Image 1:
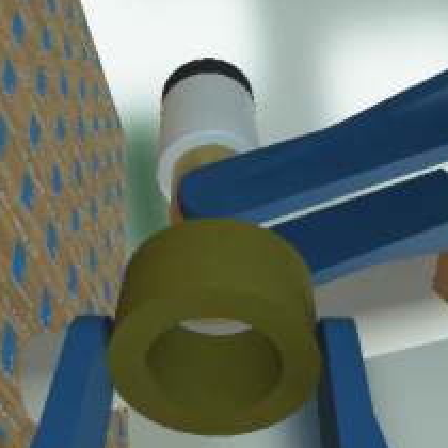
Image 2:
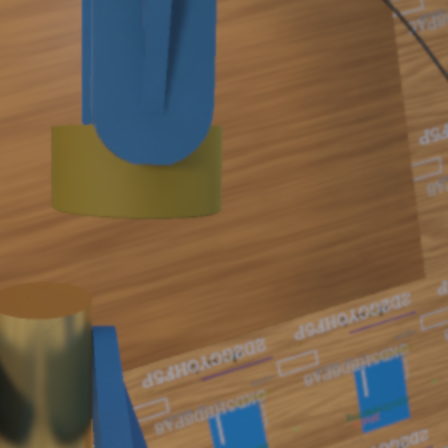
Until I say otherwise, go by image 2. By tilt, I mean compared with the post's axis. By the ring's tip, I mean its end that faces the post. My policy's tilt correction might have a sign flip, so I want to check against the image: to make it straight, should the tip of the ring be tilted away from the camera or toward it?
The tip should be tilted away from the camera.

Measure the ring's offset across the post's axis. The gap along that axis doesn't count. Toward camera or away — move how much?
1 mm toward the camera.

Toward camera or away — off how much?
1 mm away from the camera.

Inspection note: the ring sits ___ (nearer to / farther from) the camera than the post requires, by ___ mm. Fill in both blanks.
Farther from, 1 mm

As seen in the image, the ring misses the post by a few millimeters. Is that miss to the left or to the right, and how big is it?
To the right, 19 mm

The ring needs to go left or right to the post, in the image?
Left

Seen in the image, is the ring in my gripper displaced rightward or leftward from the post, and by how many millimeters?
Rightward, 19 mm
